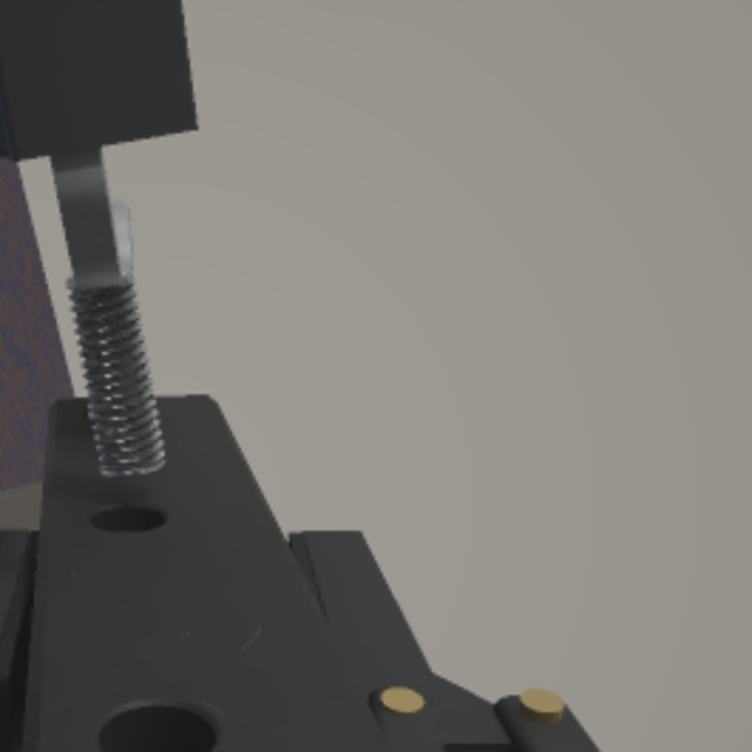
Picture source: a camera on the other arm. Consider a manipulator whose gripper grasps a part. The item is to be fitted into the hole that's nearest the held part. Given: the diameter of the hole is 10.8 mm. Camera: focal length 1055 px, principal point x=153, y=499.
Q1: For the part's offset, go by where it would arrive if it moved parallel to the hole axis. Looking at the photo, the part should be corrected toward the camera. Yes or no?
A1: Yes

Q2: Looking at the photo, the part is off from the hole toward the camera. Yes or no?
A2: No

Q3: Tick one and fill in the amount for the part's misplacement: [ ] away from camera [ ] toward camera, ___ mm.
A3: Away from camera, 8.2 mm

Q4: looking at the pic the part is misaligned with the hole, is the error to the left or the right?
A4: to the right

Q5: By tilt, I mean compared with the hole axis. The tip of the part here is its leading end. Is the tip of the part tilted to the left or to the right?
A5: The tip is tilted to the right.
